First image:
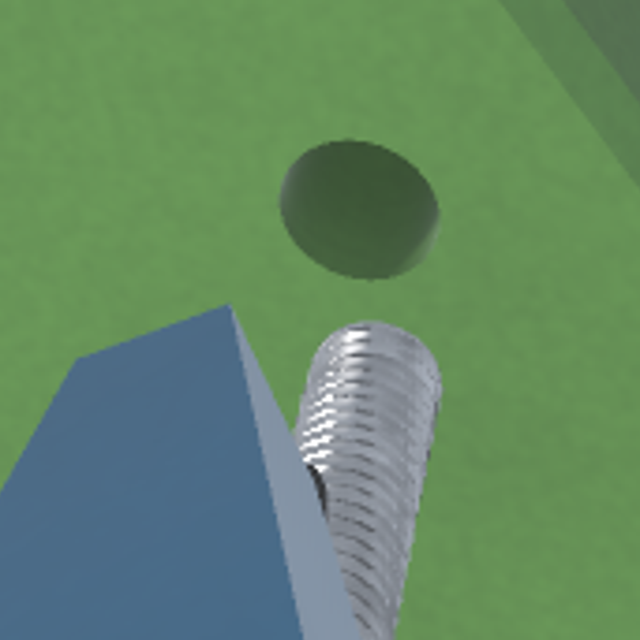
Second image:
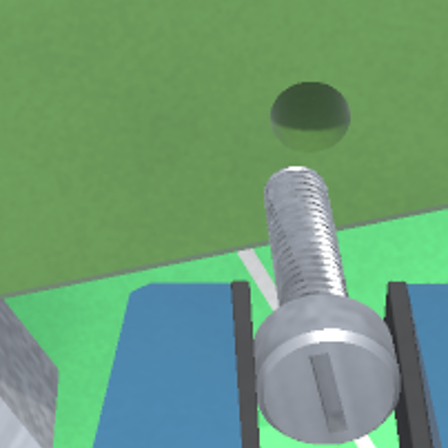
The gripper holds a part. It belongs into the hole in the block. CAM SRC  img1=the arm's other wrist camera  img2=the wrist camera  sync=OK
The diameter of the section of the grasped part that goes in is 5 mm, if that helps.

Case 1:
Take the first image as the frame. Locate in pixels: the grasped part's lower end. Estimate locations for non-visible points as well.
[377, 375]
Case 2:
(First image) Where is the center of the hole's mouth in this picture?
[359, 210]
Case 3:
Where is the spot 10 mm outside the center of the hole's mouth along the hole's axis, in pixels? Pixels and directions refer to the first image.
[305, 373]
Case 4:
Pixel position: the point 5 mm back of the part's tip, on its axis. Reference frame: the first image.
[357, 462]
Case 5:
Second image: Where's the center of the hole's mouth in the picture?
[310, 117]
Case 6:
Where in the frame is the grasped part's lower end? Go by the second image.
[295, 191]
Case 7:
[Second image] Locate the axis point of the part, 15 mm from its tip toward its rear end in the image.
[316, 318]
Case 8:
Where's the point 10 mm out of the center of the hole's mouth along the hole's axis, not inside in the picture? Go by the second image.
[321, 182]
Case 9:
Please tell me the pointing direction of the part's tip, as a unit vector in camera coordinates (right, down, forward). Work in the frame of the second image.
[0.00, -0.39, 0.92]
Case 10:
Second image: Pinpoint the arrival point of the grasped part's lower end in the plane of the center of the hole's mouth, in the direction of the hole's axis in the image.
[287, 136]
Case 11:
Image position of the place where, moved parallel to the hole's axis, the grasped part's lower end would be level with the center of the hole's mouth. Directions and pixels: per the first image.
[416, 239]
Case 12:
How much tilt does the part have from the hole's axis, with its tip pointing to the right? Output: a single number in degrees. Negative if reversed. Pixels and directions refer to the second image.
-1
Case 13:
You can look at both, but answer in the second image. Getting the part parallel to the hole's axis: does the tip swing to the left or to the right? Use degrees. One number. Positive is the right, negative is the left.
1
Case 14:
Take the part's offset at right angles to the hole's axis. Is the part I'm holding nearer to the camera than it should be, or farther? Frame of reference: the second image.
It's farther than it should be.
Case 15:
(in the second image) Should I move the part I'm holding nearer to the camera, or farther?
I should move it nearer.
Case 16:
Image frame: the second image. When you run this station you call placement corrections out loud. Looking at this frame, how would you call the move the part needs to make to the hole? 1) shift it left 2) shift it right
2
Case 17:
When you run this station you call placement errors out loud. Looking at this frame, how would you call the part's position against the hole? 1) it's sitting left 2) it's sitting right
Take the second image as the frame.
1
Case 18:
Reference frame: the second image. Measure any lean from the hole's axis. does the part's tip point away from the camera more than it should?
no
